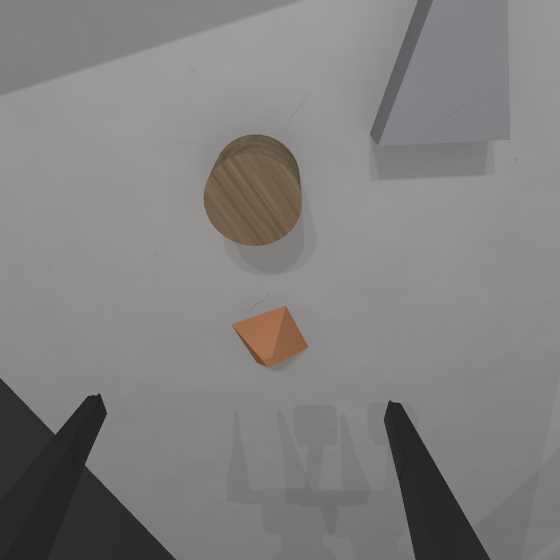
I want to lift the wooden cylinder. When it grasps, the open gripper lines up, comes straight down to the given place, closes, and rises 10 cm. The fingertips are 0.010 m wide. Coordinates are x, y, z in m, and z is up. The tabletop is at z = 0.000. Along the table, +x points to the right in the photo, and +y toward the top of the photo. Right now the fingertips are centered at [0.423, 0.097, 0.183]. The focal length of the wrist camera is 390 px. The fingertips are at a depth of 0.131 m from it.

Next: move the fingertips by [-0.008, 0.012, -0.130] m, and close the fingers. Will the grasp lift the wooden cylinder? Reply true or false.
false

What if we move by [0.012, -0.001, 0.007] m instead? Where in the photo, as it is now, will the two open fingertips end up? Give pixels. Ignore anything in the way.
[133, 424] and [427, 431]

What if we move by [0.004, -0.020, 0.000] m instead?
[130, 439] and [389, 445]

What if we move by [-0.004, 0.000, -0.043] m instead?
[133, 320] and [355, 325]

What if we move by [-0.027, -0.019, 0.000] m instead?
[44, 436] and [305, 442]

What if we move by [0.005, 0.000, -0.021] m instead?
[139, 357] and [388, 363]

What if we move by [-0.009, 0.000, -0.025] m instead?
[104, 350] and [349, 356]

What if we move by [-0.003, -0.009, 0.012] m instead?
[87, 452] and [379, 459]

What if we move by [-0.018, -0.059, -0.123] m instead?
[168, 310] and [307, 313]
